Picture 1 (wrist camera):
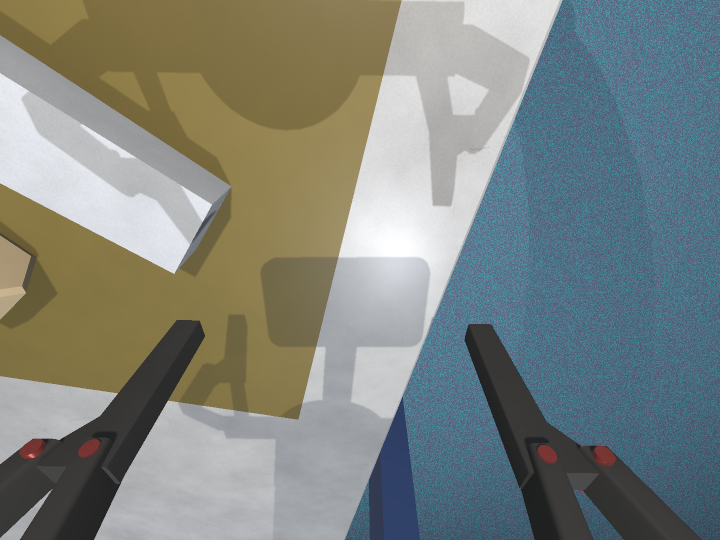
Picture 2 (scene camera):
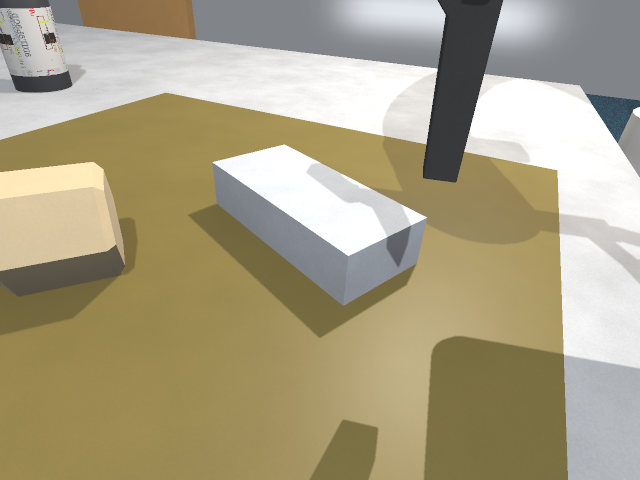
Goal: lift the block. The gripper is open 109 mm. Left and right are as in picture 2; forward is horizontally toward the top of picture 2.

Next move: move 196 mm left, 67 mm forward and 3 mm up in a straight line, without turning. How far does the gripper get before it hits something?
All the way
